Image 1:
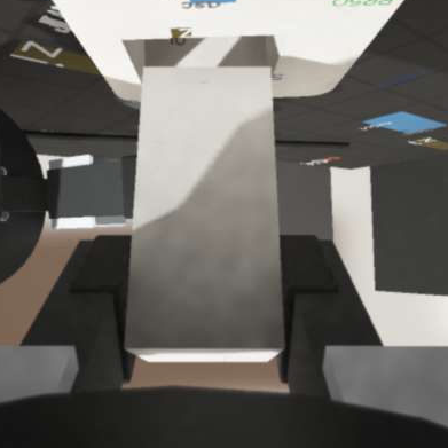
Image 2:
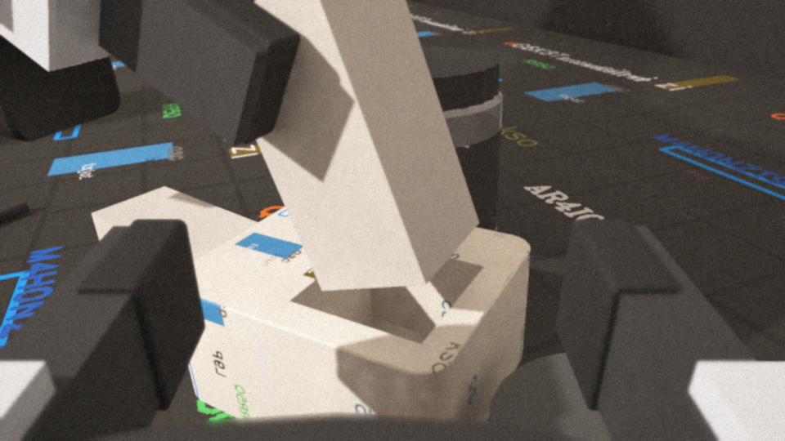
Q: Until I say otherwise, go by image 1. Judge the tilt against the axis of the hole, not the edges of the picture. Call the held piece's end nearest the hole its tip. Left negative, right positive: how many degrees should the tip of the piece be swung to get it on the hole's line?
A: -2°
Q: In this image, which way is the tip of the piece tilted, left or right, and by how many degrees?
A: Right, 2 degrees
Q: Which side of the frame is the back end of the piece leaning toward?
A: Left
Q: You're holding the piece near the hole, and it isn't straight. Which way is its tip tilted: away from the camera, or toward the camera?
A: away
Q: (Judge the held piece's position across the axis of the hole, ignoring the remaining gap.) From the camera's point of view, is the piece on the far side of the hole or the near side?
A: The far side
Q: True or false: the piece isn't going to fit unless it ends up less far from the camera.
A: True
